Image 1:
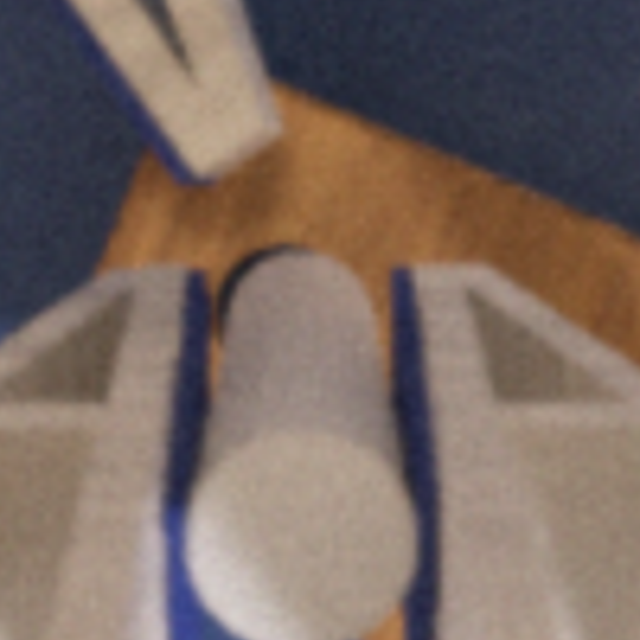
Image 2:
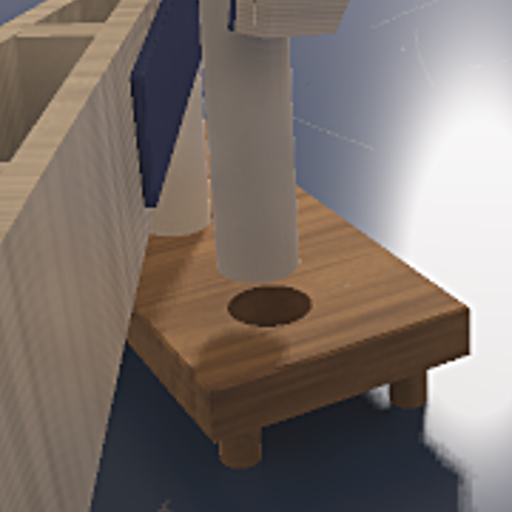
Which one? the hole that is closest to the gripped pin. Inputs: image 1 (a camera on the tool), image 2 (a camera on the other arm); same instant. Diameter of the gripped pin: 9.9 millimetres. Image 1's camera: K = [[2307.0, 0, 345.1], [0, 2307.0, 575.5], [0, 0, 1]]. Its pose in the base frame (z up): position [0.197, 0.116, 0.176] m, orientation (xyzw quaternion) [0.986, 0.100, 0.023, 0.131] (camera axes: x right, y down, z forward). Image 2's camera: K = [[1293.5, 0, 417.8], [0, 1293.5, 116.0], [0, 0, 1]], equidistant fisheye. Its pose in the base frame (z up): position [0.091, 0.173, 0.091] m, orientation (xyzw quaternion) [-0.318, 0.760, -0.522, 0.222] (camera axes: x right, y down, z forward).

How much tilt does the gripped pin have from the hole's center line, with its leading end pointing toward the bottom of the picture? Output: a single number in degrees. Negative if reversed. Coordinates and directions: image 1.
0.0

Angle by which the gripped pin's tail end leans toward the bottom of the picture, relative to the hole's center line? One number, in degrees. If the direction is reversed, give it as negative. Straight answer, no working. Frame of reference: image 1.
0.0

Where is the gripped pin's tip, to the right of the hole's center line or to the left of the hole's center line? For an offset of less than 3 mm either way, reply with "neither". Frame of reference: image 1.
neither

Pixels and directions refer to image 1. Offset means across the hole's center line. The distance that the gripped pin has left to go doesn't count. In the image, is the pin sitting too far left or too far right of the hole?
Right
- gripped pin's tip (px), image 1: [300, 324]
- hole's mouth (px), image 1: [284, 317]
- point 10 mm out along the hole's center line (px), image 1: [283, 340]
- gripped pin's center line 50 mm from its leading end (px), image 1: [301, 490]
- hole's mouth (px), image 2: [269, 305]
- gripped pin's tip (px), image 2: [258, 263]
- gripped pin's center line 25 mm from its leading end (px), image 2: [246, 64]
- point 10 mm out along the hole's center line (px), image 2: [265, 231]
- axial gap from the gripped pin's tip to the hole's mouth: 5.6 mm
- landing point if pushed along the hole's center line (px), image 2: [260, 304]
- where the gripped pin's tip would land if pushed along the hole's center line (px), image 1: [300, 312]

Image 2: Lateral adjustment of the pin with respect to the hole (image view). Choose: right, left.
Right

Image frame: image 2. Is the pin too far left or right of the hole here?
left
